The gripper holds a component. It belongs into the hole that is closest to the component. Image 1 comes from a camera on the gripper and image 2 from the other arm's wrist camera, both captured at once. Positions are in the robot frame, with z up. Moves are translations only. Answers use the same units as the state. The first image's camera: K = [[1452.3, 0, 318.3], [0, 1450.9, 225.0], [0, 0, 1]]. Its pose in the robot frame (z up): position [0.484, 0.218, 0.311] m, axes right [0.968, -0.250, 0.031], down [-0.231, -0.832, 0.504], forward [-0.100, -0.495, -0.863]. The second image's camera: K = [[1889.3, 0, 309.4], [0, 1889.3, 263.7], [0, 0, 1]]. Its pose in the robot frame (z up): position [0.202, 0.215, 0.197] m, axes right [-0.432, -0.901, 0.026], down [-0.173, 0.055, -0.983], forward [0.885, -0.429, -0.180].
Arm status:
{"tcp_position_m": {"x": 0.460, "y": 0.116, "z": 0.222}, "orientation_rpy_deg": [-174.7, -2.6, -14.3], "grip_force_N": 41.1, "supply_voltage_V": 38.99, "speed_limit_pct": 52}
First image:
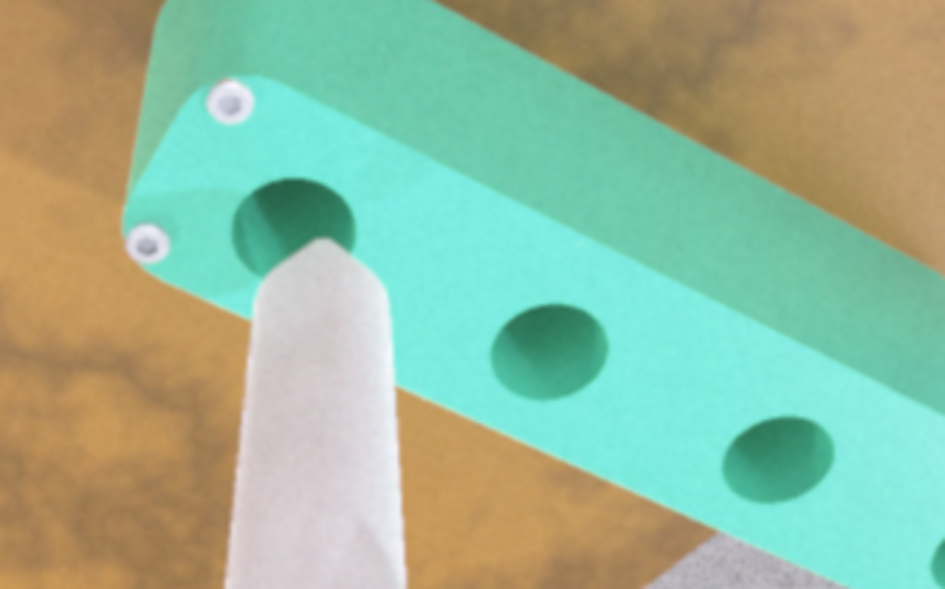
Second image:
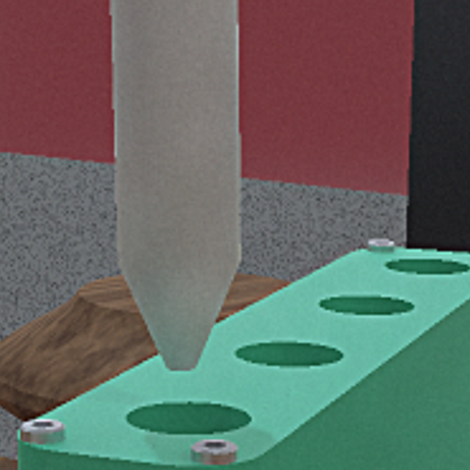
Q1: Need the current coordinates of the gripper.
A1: {"x": 0.460, "y": 0.116, "z": 0.222}
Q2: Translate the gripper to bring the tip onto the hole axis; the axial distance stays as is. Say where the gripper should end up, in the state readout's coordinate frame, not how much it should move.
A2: {"x": 0.456, "y": 0.116, "z": 0.222}
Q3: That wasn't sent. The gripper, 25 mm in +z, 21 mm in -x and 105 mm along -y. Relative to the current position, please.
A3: {"x": -0.021, "y": -0.105, "z": 0.025}
